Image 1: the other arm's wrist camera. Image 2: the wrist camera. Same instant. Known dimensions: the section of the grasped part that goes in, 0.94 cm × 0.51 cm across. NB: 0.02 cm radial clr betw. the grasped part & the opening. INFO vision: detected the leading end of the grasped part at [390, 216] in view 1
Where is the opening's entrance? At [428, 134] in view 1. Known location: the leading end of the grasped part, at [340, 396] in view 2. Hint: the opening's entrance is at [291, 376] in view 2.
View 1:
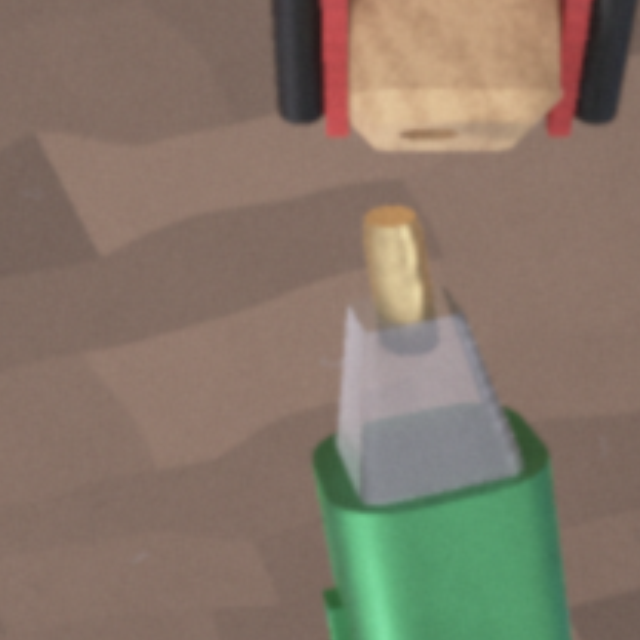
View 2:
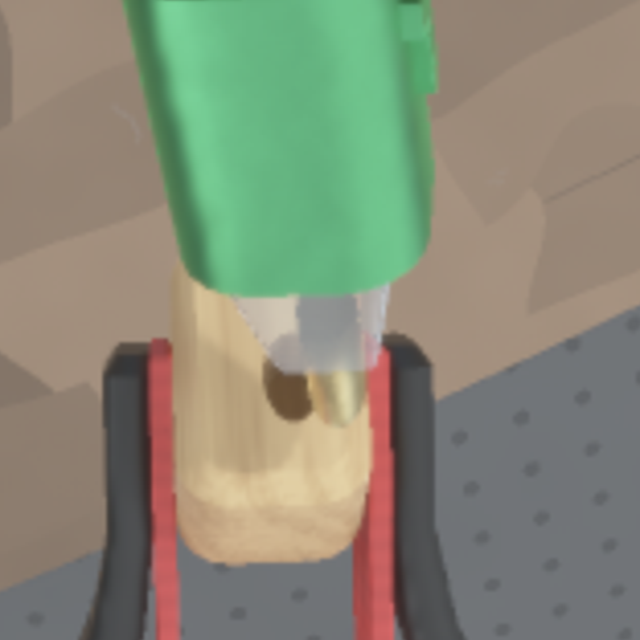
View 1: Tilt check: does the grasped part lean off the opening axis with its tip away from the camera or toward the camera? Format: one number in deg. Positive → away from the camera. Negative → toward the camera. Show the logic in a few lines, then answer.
If it were straight, the grasped part would be seen about 87° from end-on
It's seen about 104° from end-on
Its rear end leans 104 - 87 = 17° away from the camera, so its tip points toward the camera
Answer: -17
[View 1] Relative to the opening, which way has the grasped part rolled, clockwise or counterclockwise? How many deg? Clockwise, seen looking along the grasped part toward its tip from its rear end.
clockwise, 9°
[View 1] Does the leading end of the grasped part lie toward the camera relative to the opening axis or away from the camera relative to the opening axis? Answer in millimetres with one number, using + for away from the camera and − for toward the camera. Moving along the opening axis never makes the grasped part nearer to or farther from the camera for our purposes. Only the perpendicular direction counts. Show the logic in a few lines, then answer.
View 1: tip at [390, 216], opening at [428, 134]
View 2: tip at [340, 396], opening at [291, 376]
Let g be the gap along the axis, d the offset away from view 1's camera, and s the offset to the right in view 1
s ≈ -3.5 mm
In view 1 it looks 7.1 mm out along the axis: 0.99 g + 0.11 d = 7.1
In view 2 it looks -1.4 mm out along the axis: 0.48 g + 0.86 d - 0.15 s = -1.4
Solving: g = 7.9 mm, d = -6.7 mm
Answer: -6.7
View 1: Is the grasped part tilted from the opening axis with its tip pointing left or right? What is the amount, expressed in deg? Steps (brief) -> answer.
Tip at [390, 216]
30 mm back along its center line: [438, 525]
If it were straight, that would be at [390, 560]
The difference has a component of 48.4 px right
At about 11.15 px/mm, that's 48.4 / 11.15 = 4.3 mm
Its rear end leans asin(4.3 / 30) = 8° that way, so its tip points left
Answer: left, 8°
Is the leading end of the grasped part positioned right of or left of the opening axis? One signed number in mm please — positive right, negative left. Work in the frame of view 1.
-3.5
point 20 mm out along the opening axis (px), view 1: [429, 353]
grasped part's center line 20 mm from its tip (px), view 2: [313, 230]
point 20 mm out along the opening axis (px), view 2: [301, 265]
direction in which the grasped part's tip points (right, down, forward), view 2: [0.18, 0.82, 0.54]
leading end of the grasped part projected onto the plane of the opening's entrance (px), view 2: [335, 435]
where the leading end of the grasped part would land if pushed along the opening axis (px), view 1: [389, 126]
